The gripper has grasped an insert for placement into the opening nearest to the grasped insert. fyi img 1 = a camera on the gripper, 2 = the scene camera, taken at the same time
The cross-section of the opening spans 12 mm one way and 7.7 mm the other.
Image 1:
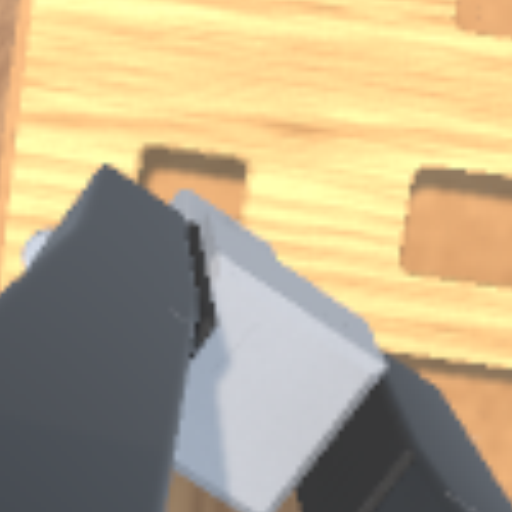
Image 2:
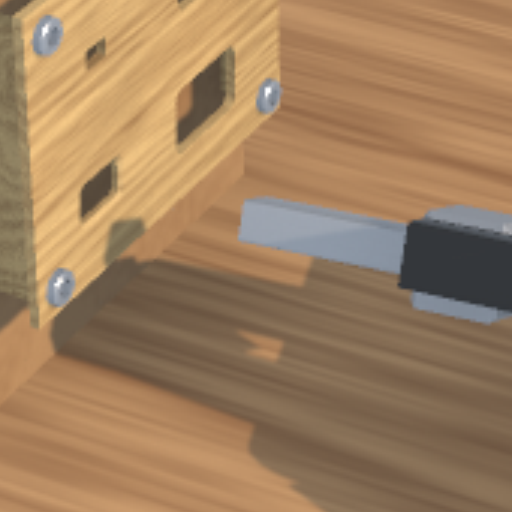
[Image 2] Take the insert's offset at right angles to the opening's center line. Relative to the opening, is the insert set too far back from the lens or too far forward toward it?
Too far back from the lens, 1.9 mm.

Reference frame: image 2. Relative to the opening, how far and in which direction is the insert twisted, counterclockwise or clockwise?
It's twisted 28° clockwise.

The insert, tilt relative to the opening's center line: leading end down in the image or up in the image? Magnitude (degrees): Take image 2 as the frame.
down, 6°

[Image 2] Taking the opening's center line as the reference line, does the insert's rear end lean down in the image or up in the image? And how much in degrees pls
up, 6°

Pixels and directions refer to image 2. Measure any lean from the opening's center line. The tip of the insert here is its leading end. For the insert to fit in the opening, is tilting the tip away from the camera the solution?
Yes
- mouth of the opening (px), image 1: (190,187)
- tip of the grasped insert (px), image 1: (209,245)
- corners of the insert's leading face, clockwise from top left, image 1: (183,184), (277,249), (235,305), (141,242)
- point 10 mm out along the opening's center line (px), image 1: (184,210)
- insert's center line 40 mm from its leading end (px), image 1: (237,373)
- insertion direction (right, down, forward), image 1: [0.09, -0.16, 0.98]
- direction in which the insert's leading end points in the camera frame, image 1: [-0.02, -0.14, 0.99]
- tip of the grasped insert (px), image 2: (253,218)
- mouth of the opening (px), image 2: (101,192)
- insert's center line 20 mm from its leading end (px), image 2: (366,241)
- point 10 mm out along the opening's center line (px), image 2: (151,208)
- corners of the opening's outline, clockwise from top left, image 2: (81,190), (119,156), (121,194), (83,228)
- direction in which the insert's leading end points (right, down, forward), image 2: [-0.91, -0.17, 0.38]
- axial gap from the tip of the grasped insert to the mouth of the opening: 27.6 mm
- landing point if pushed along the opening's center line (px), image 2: (112,174)
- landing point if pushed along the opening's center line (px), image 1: (224,178)
